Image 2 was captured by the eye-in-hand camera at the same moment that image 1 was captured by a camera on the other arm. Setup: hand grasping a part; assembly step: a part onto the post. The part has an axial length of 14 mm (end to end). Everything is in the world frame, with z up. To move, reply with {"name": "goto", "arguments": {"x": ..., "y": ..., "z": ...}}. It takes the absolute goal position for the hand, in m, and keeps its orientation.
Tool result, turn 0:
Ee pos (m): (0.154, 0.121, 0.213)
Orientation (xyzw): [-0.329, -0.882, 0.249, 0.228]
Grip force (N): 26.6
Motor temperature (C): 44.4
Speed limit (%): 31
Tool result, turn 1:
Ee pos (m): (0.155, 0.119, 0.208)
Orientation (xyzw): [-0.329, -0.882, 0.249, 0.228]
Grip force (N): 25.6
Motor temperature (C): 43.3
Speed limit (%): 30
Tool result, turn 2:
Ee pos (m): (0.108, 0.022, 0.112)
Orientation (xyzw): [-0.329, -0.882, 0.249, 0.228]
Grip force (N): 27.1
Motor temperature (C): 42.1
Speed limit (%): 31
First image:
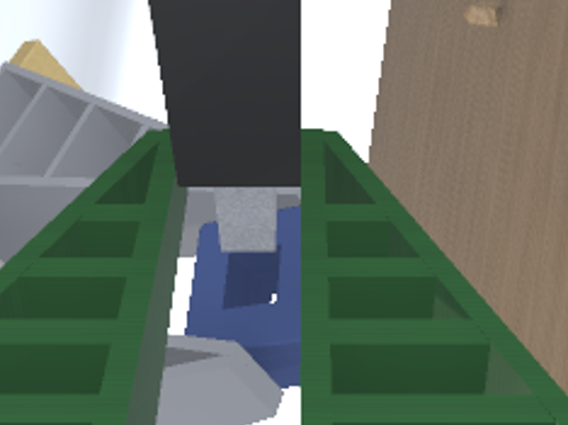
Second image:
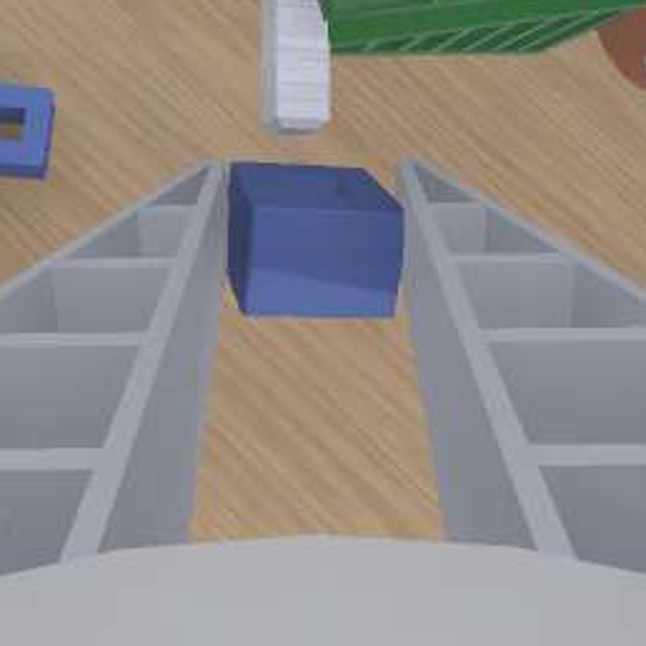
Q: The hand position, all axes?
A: (0.108, 0.022, 0.112)
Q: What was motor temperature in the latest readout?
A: 42.1 C
